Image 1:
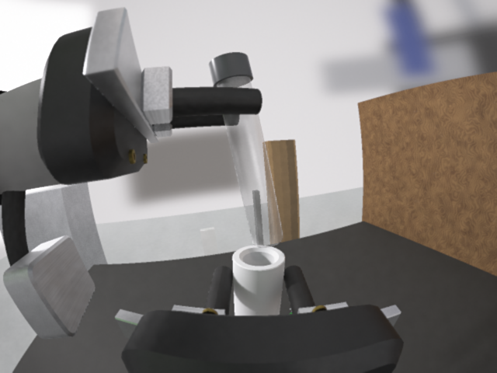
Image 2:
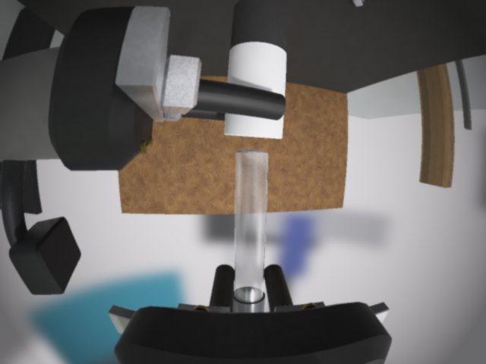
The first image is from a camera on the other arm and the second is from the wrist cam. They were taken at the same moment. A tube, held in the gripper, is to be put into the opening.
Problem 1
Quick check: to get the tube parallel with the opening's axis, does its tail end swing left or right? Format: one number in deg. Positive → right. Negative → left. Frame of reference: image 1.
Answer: 12
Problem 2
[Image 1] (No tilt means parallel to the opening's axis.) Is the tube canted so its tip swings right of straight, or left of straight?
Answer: Right
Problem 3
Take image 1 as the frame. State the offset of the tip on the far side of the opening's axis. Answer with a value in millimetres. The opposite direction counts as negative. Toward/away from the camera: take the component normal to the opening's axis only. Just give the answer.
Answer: 2
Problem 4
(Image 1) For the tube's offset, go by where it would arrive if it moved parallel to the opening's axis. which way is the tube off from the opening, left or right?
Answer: right
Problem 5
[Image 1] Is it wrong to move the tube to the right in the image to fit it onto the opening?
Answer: Yes
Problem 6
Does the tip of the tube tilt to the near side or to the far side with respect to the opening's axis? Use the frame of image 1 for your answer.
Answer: far side
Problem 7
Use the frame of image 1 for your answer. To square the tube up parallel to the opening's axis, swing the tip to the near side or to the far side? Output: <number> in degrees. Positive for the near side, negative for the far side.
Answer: 3
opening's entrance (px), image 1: (258, 255)
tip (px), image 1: (268, 240)
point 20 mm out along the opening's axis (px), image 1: (259, 219)
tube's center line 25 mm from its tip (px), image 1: (258, 194)
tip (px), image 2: (251, 151)
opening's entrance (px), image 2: (253, 136)
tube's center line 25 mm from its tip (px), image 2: (250, 202)
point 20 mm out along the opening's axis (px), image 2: (250, 177)
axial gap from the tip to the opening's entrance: 8 mm
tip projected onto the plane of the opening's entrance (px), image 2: (252, 136)
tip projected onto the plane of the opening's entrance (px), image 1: (267, 254)
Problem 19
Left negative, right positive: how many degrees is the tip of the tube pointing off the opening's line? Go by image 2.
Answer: -3°
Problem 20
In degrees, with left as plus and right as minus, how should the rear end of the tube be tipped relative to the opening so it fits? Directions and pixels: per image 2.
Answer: +3°
